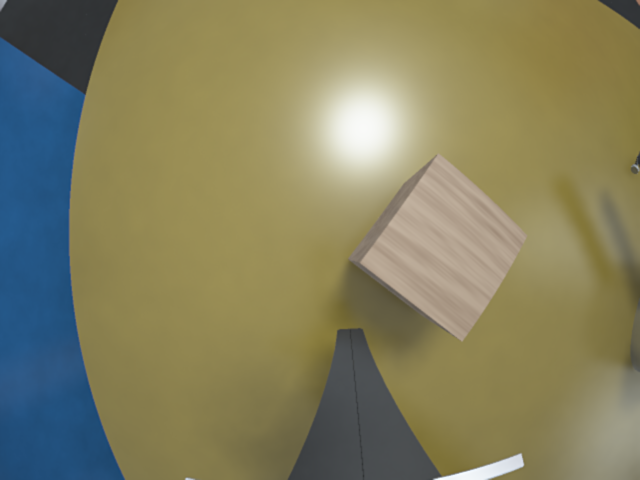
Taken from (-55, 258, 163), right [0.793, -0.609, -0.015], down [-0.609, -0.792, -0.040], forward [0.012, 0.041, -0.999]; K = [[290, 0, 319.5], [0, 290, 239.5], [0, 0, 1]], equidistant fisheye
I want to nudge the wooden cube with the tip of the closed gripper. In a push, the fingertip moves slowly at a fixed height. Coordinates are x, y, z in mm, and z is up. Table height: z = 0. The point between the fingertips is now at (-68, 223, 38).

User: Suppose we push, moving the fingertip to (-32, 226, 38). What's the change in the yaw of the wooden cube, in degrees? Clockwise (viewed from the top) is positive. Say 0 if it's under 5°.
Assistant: 0

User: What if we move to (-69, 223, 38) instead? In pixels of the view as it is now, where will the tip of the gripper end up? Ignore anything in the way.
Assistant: (346, 333)

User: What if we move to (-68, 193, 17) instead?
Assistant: (379, 362)

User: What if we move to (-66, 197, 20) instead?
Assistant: (378, 357)

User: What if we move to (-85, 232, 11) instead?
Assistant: (309, 323)

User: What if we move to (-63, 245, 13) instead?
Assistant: (327, 281)
